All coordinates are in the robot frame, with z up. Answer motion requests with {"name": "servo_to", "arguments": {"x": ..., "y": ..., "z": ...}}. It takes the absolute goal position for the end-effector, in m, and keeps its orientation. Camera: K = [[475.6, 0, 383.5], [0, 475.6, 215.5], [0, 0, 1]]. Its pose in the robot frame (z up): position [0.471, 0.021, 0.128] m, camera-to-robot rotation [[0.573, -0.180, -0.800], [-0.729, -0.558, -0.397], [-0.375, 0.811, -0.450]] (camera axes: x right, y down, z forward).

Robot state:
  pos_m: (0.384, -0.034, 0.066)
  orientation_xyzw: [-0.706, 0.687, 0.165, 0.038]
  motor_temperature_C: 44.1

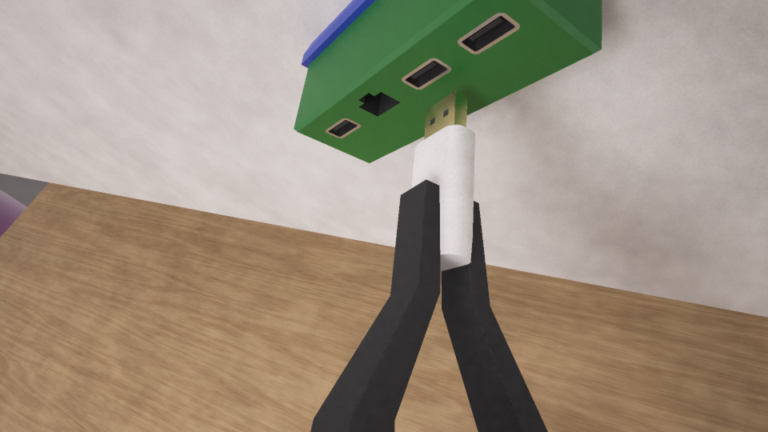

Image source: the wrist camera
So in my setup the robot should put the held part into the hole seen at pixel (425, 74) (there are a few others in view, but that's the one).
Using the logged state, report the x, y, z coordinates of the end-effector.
(0.384, -0.034, 0.066)
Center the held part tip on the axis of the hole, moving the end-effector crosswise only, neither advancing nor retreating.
{"name": "servo_to", "arguments": {"x": 0.384, "y": -0.026, "z": 0.068}}
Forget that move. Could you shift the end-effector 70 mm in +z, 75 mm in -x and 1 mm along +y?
{"name": "servo_to", "arguments": {"x": 0.309, "y": -0.033, "z": 0.136}}
